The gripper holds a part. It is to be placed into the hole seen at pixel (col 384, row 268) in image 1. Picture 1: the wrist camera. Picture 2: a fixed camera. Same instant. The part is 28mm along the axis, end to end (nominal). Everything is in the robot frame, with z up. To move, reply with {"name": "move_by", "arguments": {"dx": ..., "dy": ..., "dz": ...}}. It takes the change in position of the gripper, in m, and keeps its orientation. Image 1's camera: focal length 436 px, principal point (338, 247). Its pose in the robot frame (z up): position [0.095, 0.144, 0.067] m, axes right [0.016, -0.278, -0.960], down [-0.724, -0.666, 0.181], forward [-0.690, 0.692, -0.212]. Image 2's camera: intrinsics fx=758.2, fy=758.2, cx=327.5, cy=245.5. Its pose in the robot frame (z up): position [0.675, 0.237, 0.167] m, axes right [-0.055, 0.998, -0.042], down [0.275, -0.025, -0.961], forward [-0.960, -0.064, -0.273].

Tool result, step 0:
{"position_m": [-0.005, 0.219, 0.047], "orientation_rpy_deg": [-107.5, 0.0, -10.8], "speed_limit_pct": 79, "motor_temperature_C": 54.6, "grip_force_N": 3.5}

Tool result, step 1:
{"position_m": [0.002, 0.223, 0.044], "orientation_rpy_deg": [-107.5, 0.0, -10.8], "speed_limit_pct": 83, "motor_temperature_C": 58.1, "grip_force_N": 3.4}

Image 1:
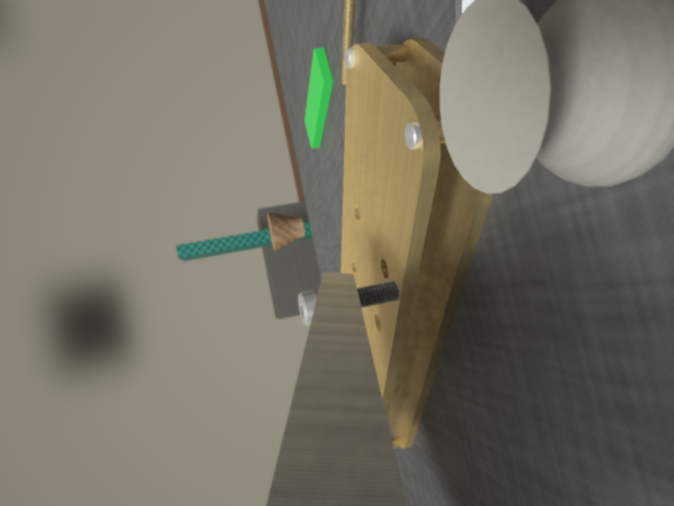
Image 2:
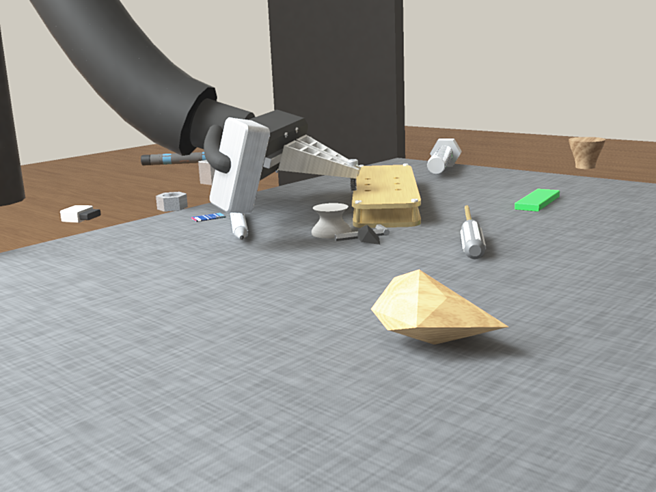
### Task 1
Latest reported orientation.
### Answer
[-107.5, 0.0, -10.8]

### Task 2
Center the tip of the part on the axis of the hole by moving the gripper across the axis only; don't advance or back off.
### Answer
{"name": "move_by", "arguments": {"dx": -0.004, "dy": 0.013, "dz": 0.000}}

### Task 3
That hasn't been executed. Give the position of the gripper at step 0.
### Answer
[-0.005, 0.219, 0.047]

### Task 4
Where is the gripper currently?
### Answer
[0.002, 0.223, 0.044]
